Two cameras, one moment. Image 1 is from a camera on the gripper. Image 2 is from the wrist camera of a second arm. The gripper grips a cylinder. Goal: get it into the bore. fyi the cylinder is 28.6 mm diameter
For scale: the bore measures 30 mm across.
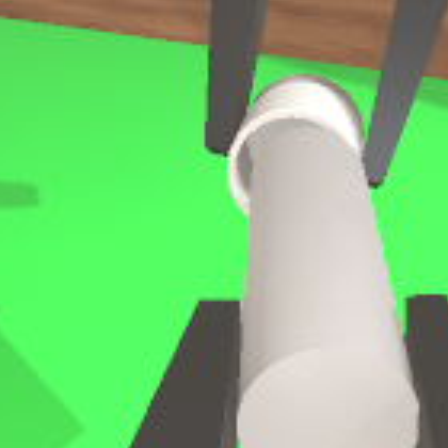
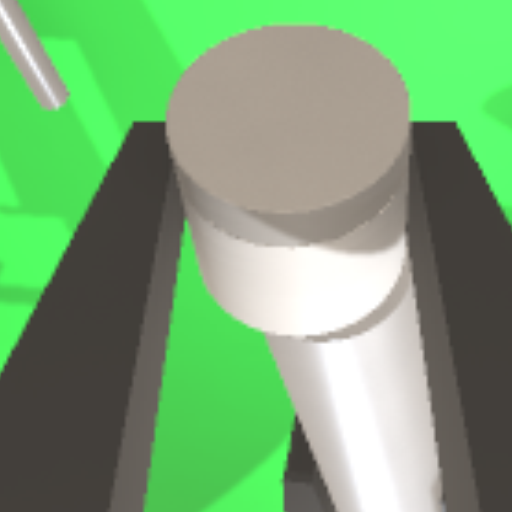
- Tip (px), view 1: (308, 182)
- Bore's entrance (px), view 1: (292, 175)
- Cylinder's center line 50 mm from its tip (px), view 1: (315, 272)
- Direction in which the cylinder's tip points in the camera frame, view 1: [-0.04, -0.52, 0.85]
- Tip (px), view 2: (328, 265)
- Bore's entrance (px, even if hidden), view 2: (300, 244)
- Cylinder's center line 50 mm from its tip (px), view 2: (364, 395)
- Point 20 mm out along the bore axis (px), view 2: (306, 305)
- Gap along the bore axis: 5 mm
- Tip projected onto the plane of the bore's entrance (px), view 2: (327, 248)
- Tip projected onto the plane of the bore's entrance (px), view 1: (309, 175)
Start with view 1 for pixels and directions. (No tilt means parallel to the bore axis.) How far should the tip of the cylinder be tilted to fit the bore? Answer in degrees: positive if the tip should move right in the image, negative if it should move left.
+7°
